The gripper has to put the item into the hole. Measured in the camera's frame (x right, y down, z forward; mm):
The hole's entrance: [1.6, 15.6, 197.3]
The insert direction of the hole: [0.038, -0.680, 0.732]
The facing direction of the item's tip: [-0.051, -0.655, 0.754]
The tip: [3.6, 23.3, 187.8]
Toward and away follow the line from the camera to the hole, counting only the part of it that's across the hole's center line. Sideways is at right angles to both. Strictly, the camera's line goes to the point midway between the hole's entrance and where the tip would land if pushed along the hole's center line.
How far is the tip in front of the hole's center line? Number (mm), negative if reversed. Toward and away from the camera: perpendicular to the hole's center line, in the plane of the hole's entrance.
1
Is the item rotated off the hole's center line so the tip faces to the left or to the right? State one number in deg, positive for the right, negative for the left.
-5
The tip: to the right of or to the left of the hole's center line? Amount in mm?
2 mm right
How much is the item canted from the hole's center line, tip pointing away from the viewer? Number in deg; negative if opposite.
2
